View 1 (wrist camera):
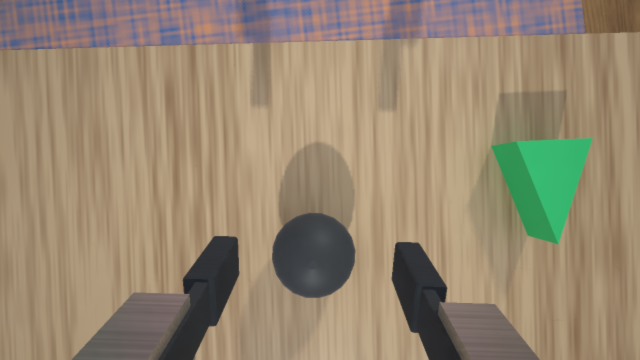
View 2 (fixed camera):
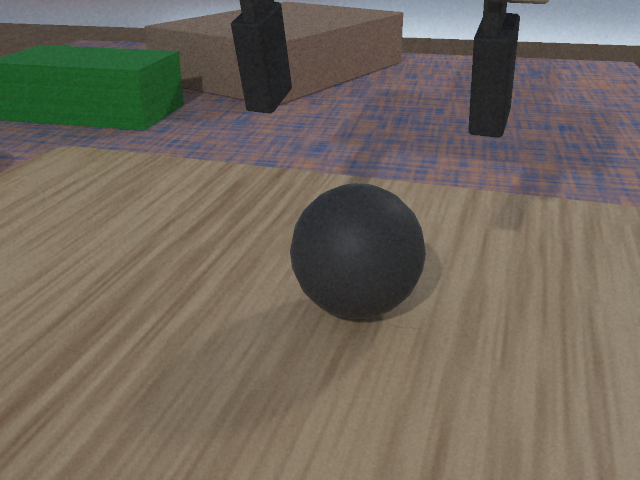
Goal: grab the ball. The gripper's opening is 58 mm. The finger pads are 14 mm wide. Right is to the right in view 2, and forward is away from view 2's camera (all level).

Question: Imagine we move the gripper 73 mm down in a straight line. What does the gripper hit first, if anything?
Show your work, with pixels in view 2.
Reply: Path of the gripper's tip: [373, 109] to [366, 318]
Height above the table: 64 mm to -9 mm
After 63 mm, a finger hits the table at [275, 291].
Answer: The table
